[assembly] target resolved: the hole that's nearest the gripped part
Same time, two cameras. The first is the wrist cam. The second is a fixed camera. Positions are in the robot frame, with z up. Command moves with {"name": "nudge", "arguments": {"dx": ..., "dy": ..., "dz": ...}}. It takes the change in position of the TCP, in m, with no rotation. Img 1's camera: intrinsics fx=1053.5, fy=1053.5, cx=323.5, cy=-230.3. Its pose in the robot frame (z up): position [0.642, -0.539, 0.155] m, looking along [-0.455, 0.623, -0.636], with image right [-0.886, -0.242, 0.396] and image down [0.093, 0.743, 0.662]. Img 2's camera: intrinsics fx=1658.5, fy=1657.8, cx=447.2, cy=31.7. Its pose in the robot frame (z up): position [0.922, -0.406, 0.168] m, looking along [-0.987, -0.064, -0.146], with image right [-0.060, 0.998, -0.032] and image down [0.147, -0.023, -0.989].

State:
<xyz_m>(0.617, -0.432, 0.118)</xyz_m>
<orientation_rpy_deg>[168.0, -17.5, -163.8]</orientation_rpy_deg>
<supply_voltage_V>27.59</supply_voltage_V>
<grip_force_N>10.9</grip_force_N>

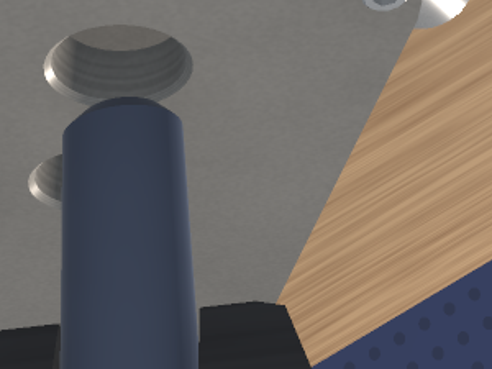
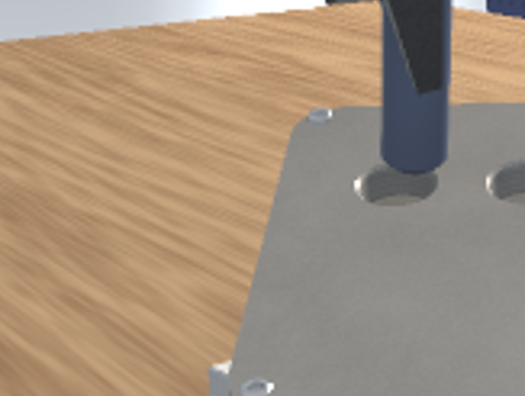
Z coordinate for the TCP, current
0.118 m
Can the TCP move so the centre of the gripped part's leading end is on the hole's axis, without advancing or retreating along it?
{"name": "nudge", "arguments": {"dx": 0.001, "dy": -0.004, "dz": 0.000}}
